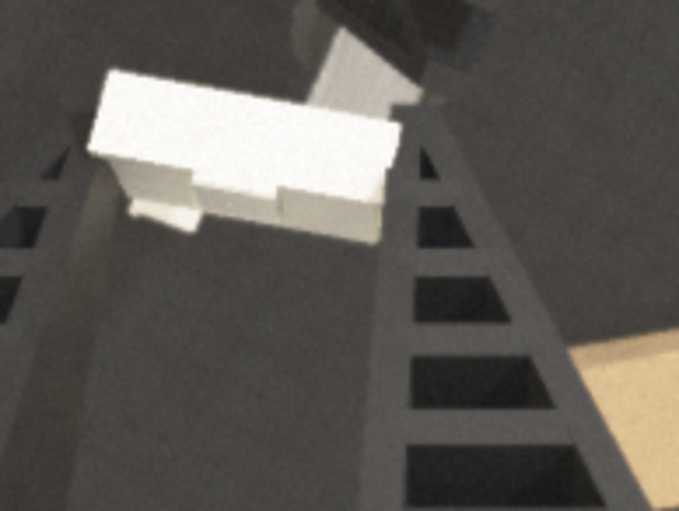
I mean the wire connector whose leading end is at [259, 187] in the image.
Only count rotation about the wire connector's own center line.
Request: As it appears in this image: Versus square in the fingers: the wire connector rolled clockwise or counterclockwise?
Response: Clockwise
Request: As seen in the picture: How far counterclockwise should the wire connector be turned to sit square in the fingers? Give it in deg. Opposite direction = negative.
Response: 10
